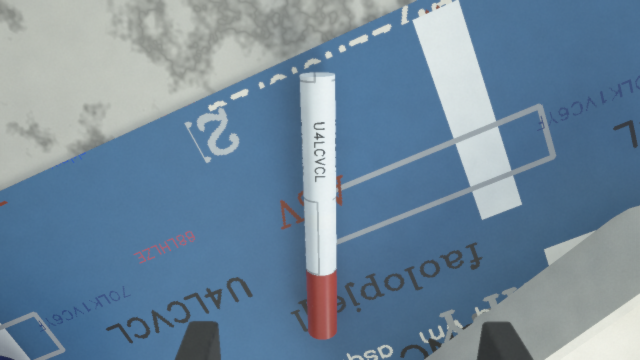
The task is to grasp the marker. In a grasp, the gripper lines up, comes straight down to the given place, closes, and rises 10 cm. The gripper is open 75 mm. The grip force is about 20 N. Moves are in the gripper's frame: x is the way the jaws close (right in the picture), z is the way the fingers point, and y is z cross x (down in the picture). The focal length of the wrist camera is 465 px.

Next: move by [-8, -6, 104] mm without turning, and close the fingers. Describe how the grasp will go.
It's held firmly, and lifts cleanly.

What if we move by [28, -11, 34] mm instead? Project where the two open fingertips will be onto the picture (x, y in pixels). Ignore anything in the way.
[317, 255] and [529, 256]

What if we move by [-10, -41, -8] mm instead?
[161, 234] and [467, 236]

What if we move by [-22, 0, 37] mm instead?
[178, 278] and [383, 279]

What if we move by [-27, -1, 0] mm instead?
[125, 347] and [384, 347]
